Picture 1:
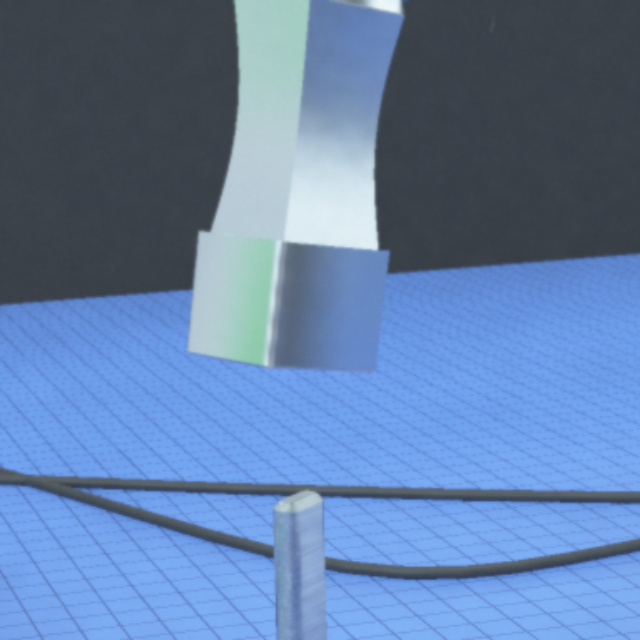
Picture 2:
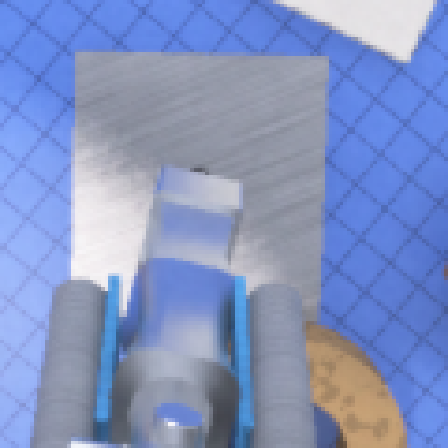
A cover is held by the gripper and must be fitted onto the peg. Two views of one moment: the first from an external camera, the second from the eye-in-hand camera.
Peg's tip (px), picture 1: (298, 496)
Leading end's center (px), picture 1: (281, 363)
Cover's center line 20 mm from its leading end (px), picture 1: (303, 159)
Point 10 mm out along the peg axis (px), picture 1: (296, 402)
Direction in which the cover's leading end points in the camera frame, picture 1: [-0.10, 0.98, 0.14]
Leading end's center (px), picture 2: (190, 223)
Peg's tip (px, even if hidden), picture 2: (203, 244)
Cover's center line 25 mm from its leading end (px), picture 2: (183, 287)
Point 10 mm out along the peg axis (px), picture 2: (203, 255)
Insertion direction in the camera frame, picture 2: [0.03, -0.09, 1.00]
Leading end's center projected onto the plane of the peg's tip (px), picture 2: (189, 208)
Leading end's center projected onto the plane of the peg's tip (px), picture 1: (285, 512)

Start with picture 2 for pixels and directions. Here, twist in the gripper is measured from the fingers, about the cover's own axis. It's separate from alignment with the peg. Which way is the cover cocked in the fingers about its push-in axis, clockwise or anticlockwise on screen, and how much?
clockwise, 12°

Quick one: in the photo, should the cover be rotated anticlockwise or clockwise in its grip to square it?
It should be rotated anticlockwise in its grip.

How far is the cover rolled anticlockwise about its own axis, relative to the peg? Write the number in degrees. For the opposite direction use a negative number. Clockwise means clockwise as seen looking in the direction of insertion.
-12

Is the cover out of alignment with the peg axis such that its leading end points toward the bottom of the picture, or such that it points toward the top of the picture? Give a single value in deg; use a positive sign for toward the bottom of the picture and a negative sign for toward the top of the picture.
-11

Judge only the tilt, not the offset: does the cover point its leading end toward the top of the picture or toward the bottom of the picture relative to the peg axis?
Up

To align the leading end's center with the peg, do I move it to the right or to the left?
Right

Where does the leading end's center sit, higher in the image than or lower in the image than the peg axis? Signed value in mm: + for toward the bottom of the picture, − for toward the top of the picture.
-6

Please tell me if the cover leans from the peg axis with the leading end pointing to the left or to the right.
Right

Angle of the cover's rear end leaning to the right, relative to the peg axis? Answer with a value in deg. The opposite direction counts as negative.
-2

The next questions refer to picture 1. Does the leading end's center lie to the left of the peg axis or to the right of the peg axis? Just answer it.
Left

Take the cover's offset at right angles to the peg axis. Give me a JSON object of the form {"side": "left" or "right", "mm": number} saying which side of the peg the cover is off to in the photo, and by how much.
{"side": "left", "mm": 1}
